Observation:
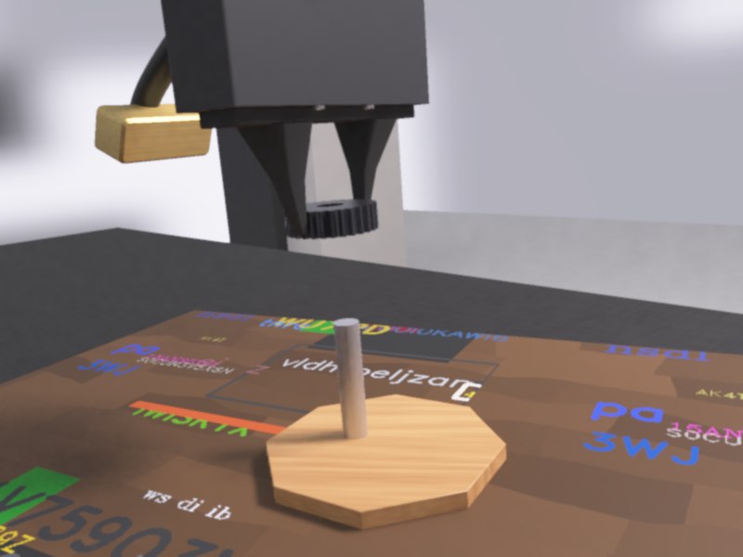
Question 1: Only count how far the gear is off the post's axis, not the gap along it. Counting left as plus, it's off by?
2.5 mm
